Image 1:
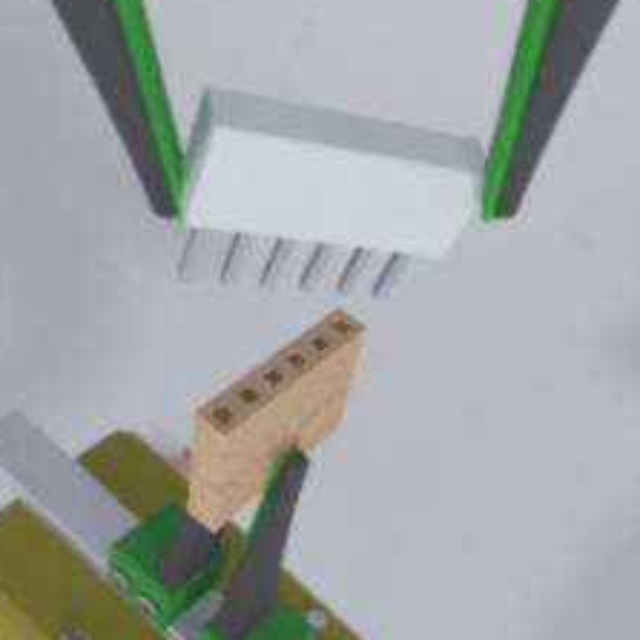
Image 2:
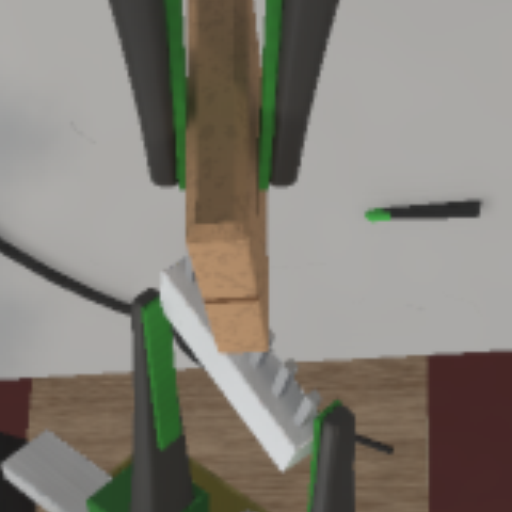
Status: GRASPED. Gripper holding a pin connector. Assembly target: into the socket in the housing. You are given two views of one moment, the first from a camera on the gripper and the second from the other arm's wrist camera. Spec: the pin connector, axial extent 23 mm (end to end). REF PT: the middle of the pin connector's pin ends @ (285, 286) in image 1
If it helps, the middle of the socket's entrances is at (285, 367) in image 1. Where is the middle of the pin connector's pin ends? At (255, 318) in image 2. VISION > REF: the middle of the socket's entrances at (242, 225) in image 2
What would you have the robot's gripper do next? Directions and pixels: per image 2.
Tilt the pin connector's back end 11 degrees to the right and 6 degrees toward the viewer, pivoting on its leading end. Roll it 36 degrees anticlockwise, as seen from its back end. Move the pin connector 0.6 mm to the right and 3.2 mm away from the viewer. Then slide it straight in.
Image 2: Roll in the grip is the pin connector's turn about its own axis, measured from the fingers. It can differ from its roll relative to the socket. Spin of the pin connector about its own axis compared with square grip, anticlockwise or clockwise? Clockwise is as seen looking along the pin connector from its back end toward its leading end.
anticlockwise
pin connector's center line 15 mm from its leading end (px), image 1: (330, 194)
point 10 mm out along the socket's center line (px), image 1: (295, 313)
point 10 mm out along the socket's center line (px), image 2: (251, 269)
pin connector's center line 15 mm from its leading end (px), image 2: (242, 359)
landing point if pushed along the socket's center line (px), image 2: (242, 251)
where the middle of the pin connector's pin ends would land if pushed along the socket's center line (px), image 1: (270, 378)
